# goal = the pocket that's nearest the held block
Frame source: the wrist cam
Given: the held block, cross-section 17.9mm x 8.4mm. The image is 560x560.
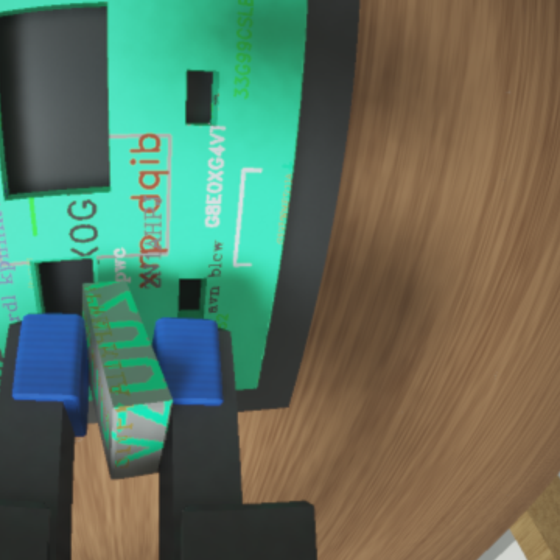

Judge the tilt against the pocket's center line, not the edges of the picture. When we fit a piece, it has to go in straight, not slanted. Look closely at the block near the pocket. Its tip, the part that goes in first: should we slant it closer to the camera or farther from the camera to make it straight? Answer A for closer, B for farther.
B
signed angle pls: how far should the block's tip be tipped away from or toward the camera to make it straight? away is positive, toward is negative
+4°
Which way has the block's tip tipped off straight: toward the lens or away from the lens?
Toward the lens, by 4°.
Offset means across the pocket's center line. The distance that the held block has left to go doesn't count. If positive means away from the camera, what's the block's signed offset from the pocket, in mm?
-1.2 mm
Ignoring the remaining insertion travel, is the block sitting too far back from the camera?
No.
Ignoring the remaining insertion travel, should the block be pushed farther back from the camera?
Yes.
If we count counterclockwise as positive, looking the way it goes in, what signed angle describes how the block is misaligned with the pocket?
-4°
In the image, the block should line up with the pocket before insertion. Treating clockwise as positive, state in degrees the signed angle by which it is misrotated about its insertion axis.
+4°
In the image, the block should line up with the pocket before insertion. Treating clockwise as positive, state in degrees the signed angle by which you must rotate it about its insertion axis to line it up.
-4°
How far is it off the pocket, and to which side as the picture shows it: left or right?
7.5 mm to the right
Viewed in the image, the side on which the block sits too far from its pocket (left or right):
Right
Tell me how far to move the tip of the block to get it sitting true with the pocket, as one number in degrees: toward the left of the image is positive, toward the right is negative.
-9°
